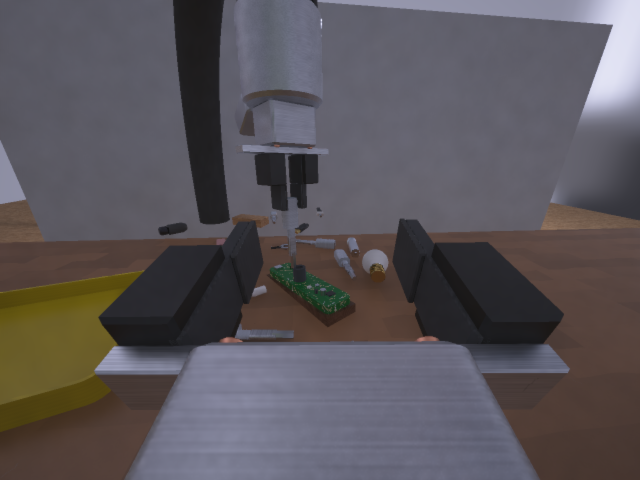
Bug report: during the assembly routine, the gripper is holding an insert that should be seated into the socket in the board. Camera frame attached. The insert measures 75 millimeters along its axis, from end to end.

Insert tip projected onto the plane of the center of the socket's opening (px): (293, 267)
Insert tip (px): (293, 267)
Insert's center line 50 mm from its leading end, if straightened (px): (290, 222)
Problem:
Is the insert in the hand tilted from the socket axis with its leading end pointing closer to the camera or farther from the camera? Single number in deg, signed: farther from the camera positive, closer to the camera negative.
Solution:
0
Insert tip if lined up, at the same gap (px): (299, 266)
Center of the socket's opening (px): (299, 267)
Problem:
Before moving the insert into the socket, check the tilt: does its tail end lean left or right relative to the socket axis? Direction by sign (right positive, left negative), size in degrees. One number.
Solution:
0
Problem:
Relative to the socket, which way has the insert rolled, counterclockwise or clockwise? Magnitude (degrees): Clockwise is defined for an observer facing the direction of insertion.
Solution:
Unclear from this view: somewhere between 57° clockwise and 20° counterclockwise. A closer look or another angle would help.
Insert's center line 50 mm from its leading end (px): (290, 222)
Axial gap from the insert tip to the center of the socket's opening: 0.0006 m
